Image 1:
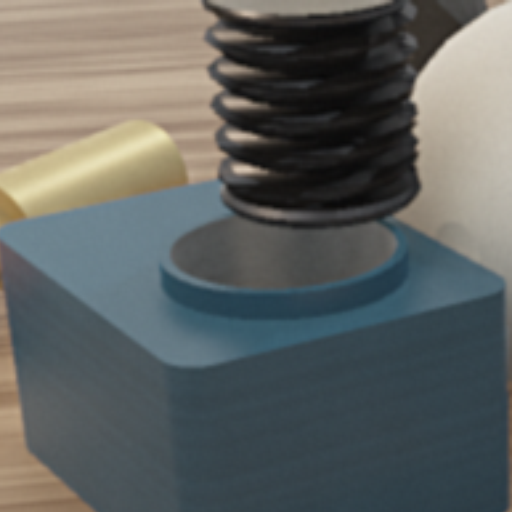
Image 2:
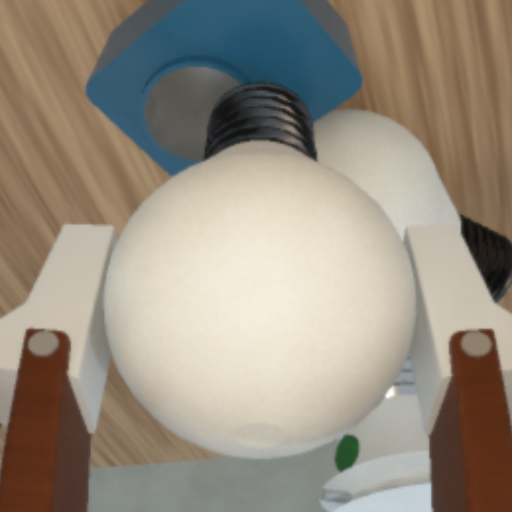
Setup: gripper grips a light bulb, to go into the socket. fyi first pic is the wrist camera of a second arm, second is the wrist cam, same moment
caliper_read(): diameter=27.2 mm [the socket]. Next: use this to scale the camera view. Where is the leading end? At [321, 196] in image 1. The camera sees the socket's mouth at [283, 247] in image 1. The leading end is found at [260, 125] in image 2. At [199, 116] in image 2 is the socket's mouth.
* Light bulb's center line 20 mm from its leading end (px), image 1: [310, 36]
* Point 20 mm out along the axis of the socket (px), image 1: [271, 81]
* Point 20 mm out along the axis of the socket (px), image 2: [192, 164]
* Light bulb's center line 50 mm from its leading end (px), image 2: [260, 272]
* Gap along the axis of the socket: 1.2 mm
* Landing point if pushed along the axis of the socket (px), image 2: [260, 122]
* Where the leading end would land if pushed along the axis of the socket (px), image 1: [321, 206]
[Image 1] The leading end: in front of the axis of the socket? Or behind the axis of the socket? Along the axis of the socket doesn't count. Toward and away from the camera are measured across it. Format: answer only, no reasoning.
Behind
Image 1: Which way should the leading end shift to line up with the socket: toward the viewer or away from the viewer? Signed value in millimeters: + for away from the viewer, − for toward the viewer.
-14.1
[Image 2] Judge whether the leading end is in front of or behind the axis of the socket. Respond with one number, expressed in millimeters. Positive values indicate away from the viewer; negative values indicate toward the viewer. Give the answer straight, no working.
+0.5
